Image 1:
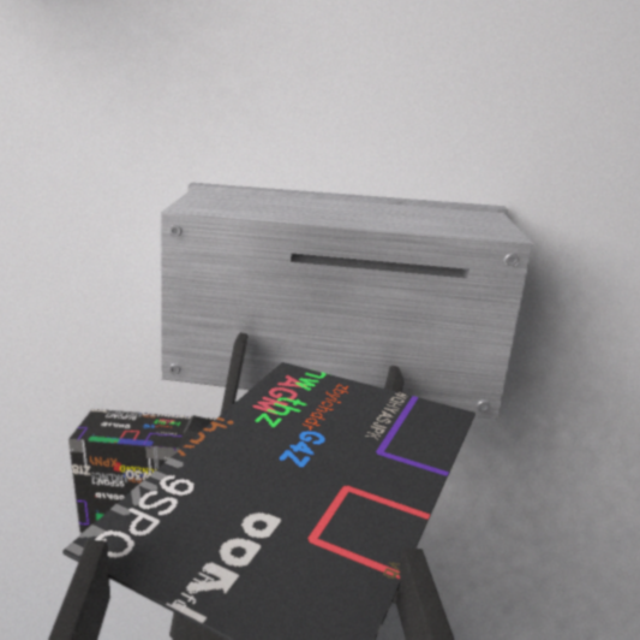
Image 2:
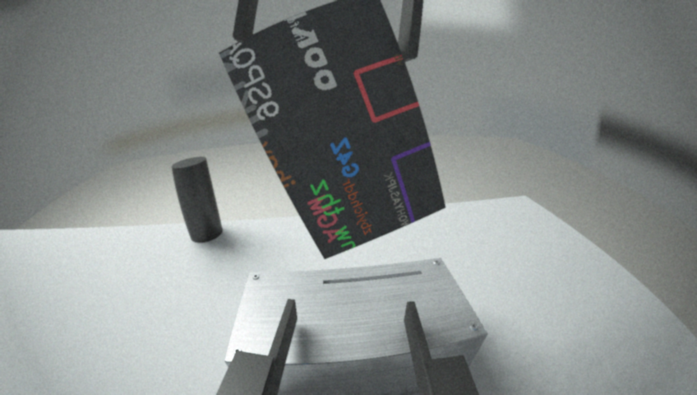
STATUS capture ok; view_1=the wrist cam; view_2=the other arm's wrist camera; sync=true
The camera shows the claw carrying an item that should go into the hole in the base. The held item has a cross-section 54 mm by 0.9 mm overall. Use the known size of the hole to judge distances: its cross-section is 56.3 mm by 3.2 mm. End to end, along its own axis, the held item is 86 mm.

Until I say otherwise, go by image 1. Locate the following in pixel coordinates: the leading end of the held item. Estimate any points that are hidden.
(371, 386)
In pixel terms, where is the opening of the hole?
(377, 265)
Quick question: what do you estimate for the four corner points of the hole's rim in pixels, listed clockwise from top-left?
(291, 253), (469, 269), (467, 278), (290, 262)
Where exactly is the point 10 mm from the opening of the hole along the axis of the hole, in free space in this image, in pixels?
(378, 275)
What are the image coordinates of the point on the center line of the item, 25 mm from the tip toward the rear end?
(335, 431)
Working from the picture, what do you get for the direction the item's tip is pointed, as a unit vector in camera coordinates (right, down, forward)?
[0.50, -0.28, 0.82]
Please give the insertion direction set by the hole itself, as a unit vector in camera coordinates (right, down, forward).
[0.17, -0.32, 0.93]
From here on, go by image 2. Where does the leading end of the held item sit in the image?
(386, 234)
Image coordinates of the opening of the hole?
(373, 278)
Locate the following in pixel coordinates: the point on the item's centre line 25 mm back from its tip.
(365, 180)
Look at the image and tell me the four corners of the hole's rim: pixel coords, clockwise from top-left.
(322, 280), (420, 270), (422, 273), (323, 284)
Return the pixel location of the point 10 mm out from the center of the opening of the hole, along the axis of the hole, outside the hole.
(374, 264)
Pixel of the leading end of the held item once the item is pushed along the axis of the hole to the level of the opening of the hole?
(380, 305)
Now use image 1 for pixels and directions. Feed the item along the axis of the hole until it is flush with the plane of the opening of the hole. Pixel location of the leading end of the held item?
(369, 325)
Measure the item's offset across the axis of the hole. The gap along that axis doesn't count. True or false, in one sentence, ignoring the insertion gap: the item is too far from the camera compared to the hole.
True, it is too far from the camera.
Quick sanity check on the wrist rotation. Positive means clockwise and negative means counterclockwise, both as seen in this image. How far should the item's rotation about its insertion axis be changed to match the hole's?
2°
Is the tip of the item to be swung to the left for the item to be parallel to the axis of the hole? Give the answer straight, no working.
Yes
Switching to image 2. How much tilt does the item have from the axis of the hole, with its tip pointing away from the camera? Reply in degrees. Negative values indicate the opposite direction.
6
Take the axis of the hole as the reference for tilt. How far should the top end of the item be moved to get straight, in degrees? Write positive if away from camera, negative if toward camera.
+6°
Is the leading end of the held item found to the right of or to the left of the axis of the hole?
Right
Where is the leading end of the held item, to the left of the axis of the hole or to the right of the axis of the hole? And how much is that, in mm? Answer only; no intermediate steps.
Right, 4.5 mm
